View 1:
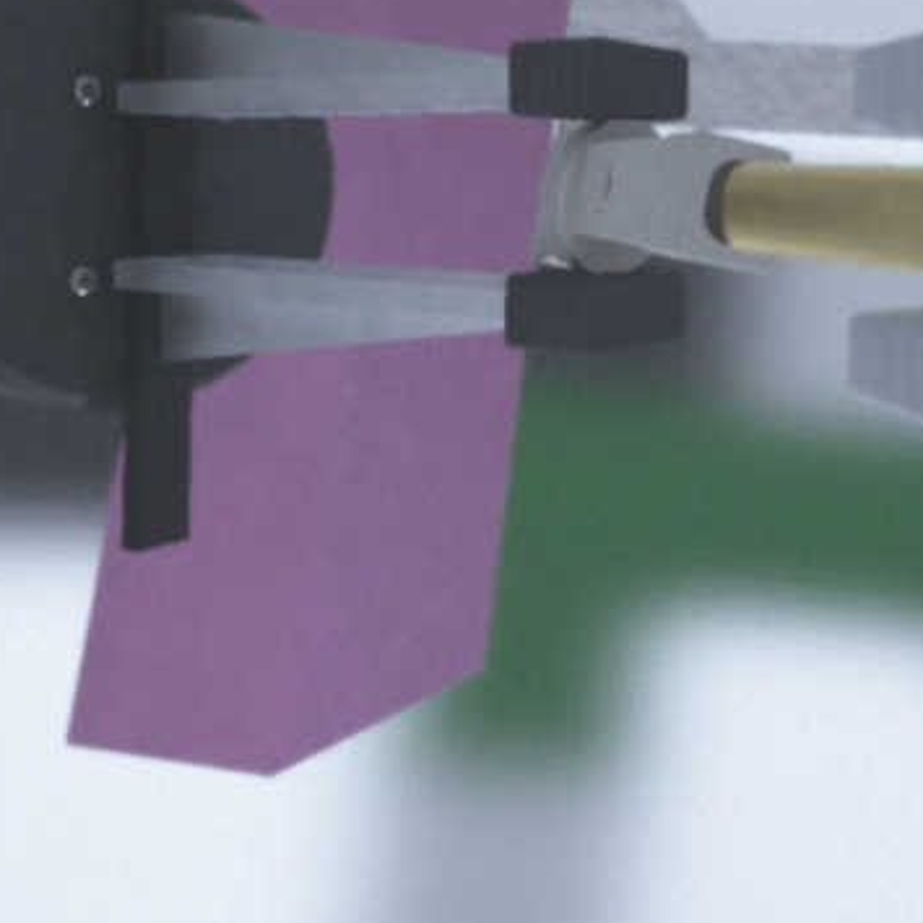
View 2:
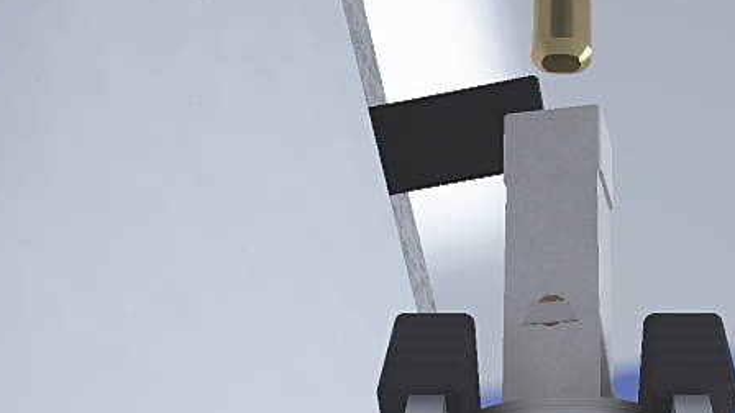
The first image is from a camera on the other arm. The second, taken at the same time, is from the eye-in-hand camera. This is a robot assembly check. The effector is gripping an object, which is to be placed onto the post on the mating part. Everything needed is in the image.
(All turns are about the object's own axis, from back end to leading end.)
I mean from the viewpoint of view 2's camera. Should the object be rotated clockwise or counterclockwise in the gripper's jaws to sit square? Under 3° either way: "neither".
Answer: Clockwise

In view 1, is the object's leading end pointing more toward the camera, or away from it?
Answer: Toward
